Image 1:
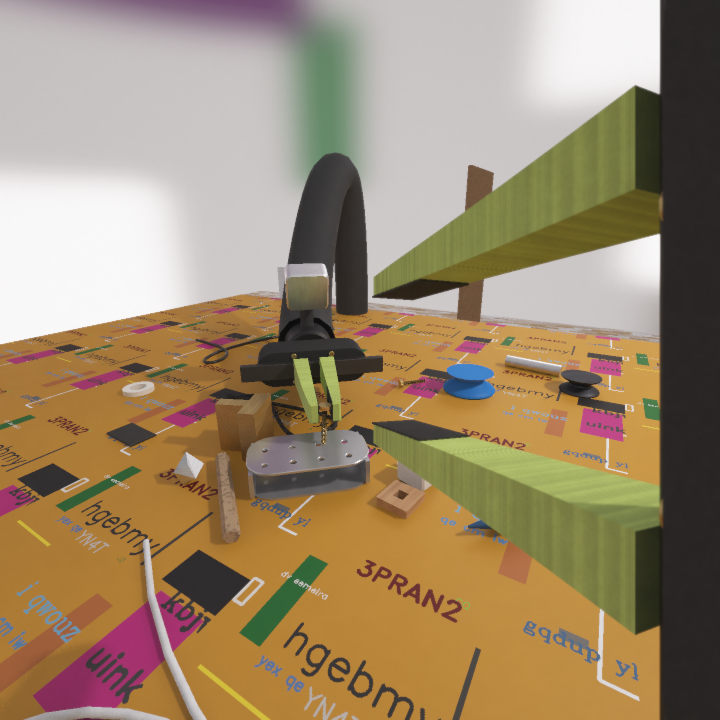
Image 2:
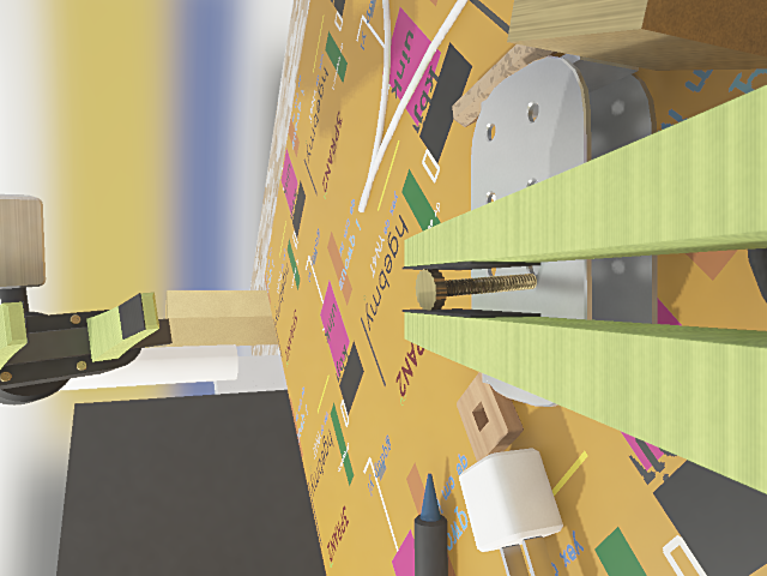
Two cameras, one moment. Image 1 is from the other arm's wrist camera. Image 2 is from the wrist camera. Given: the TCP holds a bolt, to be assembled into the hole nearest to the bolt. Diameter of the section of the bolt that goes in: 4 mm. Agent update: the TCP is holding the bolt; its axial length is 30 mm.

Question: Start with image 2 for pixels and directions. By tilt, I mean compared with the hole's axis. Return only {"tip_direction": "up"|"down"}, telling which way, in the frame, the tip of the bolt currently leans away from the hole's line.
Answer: {"tip_direction": "up"}

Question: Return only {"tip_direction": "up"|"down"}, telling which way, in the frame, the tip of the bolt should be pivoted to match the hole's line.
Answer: {"tip_direction": "down"}

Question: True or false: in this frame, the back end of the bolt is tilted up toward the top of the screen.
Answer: False

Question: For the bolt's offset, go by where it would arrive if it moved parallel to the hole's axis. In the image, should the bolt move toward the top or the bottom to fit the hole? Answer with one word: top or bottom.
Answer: top

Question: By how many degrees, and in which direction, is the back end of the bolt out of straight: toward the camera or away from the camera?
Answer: 3°, toward the camera

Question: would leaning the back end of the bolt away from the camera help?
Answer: yes

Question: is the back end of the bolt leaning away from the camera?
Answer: no
